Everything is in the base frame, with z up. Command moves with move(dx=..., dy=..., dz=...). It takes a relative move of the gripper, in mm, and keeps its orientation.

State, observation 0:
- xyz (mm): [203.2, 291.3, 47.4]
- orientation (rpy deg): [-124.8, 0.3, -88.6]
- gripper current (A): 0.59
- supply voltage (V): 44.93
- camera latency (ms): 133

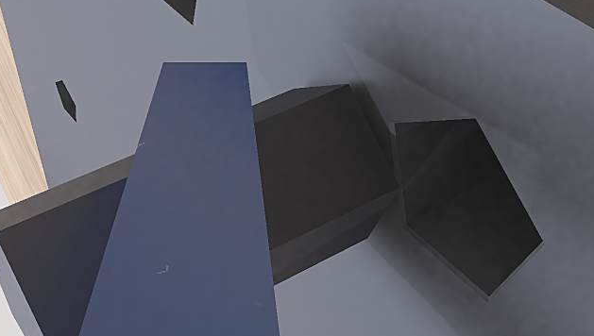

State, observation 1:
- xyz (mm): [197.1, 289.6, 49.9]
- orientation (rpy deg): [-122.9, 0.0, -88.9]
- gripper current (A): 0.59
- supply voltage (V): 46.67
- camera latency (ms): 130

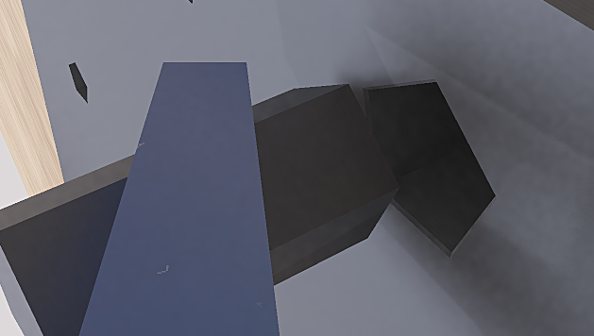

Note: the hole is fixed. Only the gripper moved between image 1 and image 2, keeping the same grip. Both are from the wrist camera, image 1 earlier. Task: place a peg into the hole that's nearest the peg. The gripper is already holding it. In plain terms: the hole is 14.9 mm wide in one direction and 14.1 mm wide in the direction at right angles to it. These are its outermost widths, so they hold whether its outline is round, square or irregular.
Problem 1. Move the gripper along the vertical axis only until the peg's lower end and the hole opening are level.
move(dx=0.0, dy=0.0, dz=-3.5)
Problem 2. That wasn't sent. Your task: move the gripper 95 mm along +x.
move(dx=95.0, dy=0.0, dz=0.0)
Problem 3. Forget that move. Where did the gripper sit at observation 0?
[203.2, 291.3, 47.4]
